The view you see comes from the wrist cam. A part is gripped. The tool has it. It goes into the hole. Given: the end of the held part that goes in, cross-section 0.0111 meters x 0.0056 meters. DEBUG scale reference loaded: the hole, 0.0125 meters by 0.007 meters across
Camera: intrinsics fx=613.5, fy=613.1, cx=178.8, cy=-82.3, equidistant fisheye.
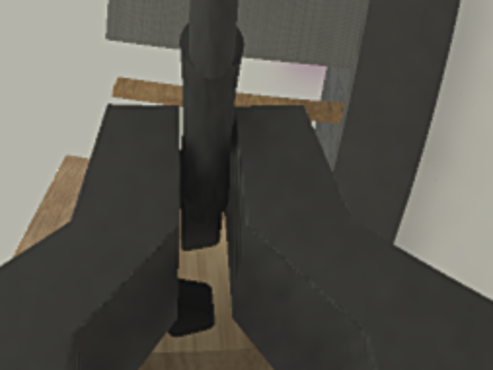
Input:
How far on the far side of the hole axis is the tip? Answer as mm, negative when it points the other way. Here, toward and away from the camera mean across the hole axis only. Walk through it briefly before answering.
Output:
Tip at x=200, y=224, hole at x=190, y=305
Gap along the axis ≈ 11.7 mm
Pushed straight in, it lands at x=200, y=276
Its miss has a component of 29.4 px to the far side
Scale that way ≈ 4.6 px/mm
Offset = 29.4 / 4.6 = 6.4 mm
Final answer: 6.4
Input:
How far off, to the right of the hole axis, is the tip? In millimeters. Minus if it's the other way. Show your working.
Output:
Tip at x=200, y=224, hole at x=190, y=305
Gap along the axis ≈ 11.7 mm
Pushed straight in, it lands at x=200, y=276
Its miss has a component of 9.5 px right
Scale that way ≈ 6.52 px/mm
Offset = 9.5 / 6.52 = 1.5 mm
Final answer: 1.5
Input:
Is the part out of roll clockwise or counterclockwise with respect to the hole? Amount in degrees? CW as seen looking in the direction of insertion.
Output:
4 degrees clockwise
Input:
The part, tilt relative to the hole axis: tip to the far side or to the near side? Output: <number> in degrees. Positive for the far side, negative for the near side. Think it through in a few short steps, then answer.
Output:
Tip at x=200, y=224
30 mm back along its center line: x=210, y=62
If it were straight, that would be at x=202, y=46
The difference has a component of 14.3 px to the near side
At about 3.65 px/mm, that's 14.3 / 3.65 = 3.9 mm
Its tail end leans asin(3.9 / 30) = 7° that way, so its tip points to the far side
Final answer: 7
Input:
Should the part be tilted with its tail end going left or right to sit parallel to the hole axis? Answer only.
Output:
left
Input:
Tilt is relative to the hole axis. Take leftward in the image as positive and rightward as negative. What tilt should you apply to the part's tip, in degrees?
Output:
-2°
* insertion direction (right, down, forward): [0.01, 0.97, 0.24]
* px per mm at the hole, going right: 6.7
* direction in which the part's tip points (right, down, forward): [-0.02, 0.93, 0.37]
